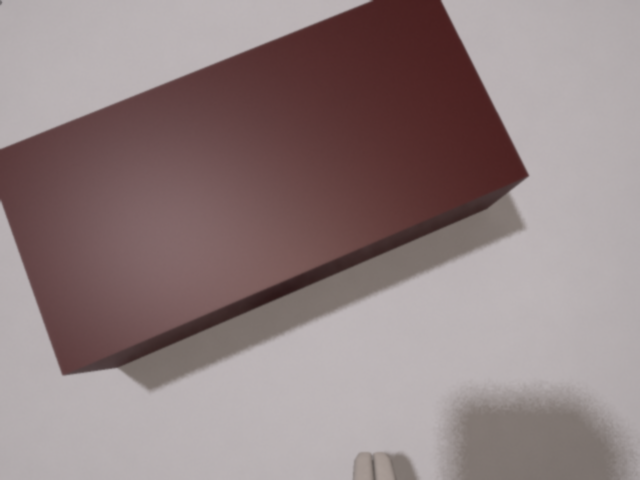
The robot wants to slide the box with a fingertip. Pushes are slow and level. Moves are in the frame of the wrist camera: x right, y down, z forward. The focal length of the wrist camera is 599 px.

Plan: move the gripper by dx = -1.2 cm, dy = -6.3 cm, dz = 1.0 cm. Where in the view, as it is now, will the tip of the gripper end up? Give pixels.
(310, 136)

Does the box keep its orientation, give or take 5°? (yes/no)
no
